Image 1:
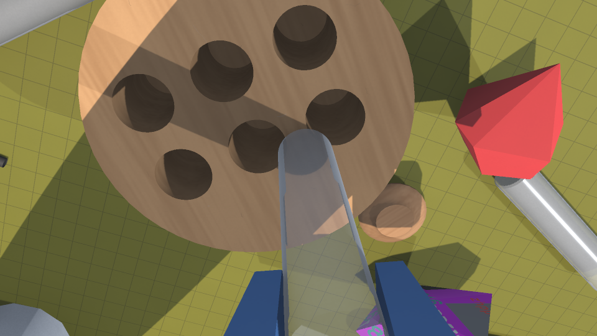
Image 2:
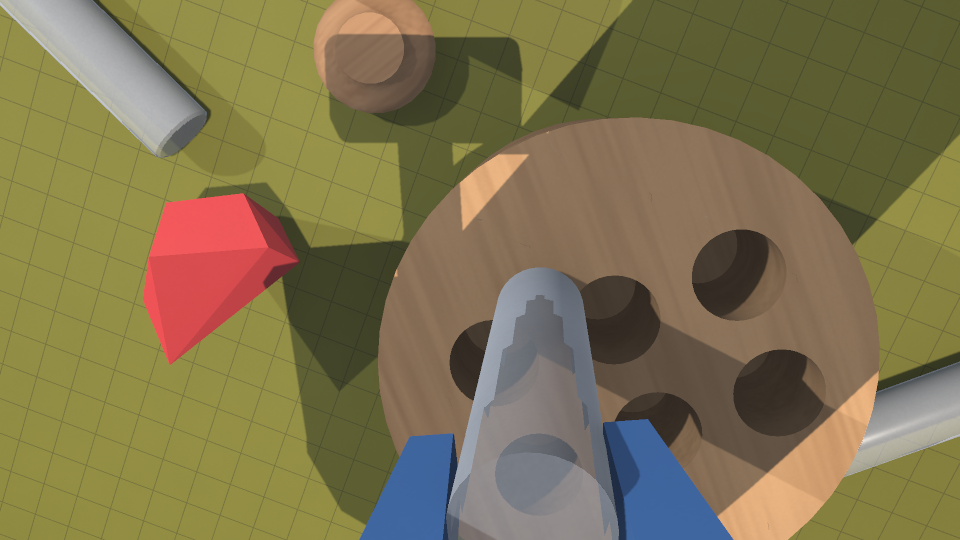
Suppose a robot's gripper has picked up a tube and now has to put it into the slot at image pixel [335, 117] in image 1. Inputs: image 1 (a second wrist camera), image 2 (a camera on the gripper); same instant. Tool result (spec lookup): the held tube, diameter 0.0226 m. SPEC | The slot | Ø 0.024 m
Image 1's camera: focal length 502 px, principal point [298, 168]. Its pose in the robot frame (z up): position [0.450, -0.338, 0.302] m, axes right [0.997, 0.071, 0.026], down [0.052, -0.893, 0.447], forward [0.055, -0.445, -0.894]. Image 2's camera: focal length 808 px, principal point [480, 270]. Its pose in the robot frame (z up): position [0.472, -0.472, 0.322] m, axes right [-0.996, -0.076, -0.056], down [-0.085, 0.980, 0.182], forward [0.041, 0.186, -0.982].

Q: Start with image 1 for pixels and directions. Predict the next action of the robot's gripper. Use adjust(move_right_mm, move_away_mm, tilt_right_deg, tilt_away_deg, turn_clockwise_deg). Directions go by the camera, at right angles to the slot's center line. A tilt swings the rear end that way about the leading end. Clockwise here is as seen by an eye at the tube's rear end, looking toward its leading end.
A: adjust(14.4, -13.2, -2, 2, 0)
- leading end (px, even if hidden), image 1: [305, 153]
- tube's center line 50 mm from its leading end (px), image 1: [315, 214]
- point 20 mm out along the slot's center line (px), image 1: [340, 137]
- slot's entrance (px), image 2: [494, 363]
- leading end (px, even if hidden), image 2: [540, 308]
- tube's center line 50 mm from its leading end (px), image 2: [537, 374]
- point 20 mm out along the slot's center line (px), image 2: [491, 387]
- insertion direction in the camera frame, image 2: [0.06, -0.18, 0.98]
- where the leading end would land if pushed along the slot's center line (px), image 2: [540, 308]
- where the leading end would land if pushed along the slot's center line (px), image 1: [305, 153]
